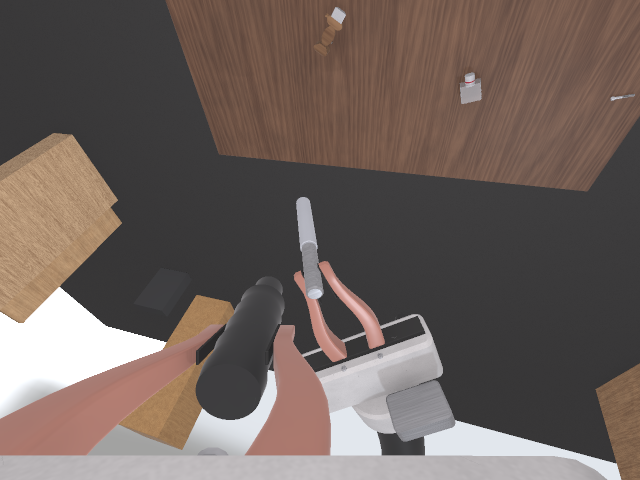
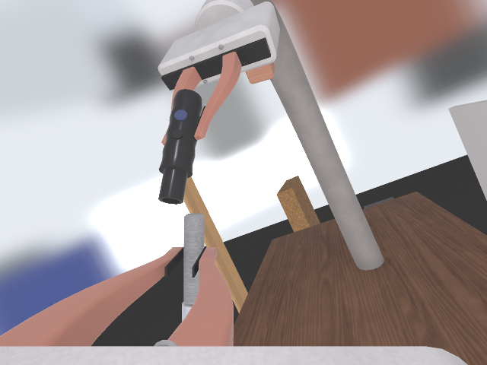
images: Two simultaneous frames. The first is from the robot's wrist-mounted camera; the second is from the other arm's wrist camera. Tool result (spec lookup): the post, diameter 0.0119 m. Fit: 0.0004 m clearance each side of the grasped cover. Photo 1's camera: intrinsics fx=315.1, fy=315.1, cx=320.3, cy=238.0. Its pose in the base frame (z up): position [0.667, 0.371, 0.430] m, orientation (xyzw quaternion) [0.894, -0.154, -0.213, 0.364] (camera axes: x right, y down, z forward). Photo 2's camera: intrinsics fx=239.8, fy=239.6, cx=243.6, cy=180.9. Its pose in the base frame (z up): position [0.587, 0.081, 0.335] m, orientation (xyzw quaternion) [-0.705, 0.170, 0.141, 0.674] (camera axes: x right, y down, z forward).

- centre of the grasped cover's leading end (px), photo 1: [268, 289]
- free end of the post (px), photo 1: [314, 294]
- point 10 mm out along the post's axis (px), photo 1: [316, 305]
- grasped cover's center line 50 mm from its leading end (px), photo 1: [252, 331]
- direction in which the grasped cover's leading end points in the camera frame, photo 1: [-0.01, -0.23, 0.97]
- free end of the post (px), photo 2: [194, 214]
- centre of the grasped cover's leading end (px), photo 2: [170, 200]
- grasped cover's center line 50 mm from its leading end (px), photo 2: [181, 139]
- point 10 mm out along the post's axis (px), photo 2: [194, 197]
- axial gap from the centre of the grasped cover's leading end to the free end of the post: 6.4 mm
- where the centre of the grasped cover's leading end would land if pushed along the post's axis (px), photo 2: [170, 210]
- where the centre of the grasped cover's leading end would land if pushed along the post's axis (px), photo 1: [269, 282]
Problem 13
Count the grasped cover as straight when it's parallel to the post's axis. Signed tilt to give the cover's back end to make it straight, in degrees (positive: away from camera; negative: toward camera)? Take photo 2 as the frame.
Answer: -20°
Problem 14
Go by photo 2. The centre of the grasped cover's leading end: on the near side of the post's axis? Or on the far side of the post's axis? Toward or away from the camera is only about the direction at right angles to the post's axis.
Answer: far side
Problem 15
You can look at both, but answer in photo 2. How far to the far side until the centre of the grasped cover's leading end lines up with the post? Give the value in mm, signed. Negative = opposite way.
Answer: -28.2
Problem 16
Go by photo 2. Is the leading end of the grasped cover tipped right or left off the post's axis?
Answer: left
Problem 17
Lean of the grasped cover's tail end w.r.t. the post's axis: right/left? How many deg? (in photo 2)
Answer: right, 8 degrees
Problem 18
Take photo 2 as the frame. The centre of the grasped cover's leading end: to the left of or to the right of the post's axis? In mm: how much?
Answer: left, 14.6 mm
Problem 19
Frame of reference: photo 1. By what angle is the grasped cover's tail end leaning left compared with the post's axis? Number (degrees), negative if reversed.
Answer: 6
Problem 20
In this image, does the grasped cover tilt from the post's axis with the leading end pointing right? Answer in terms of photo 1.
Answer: yes
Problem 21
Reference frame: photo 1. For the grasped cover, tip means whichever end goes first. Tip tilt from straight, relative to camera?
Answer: 21° away from the camera.
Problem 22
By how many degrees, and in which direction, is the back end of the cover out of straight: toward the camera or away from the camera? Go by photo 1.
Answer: 21°, toward the camera
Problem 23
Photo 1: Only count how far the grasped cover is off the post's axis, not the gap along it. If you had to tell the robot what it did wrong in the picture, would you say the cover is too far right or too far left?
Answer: I'd say it's too far left.
